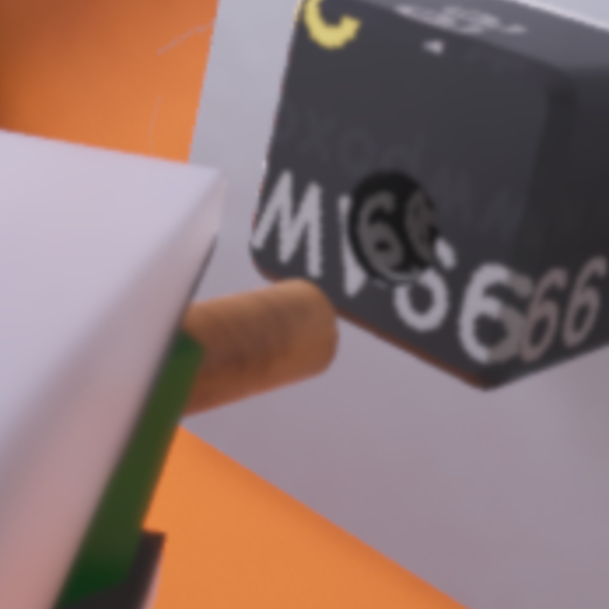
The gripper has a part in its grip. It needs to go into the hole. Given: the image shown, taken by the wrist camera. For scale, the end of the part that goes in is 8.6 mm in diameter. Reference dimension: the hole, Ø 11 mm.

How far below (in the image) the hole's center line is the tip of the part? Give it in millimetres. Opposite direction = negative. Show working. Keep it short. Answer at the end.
Tip at [301, 329], hole at [390, 228]
Gap along the axis ≈ 10.0 mm
Pushed straight in, it lands at [372, 310]
Its miss has a component of 76.1 px toward the bottom of the picture
Scale that way ≈ 10.86 px/mm
Offset = 76.1 / 10.86 = 7.0 mm
So: +7.0
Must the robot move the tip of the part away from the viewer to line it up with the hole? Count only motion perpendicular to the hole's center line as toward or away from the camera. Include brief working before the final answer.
Tip at [301, 329], hole at [390, 228]
Gap along the axis ≈ 10.0 mm
Pushed straight in, it lands at [372, 310]
Its miss has a component of 35.9 px away from the viewer
Scale that way ≈ 8.38 px/mm
Offset = 35.9 / 8.38 = 4.3 mm
So: No
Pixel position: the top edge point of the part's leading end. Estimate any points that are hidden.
[290, 281]
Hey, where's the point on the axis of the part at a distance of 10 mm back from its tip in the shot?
[220, 351]
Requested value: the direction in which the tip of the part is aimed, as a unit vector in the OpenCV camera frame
[0.59, -0.03, 0.81]
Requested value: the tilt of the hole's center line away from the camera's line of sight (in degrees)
38
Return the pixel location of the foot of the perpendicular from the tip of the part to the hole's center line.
[319, 241]
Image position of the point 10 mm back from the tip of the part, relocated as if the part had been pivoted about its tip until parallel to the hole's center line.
[220, 351]
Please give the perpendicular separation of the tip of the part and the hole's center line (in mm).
8.2
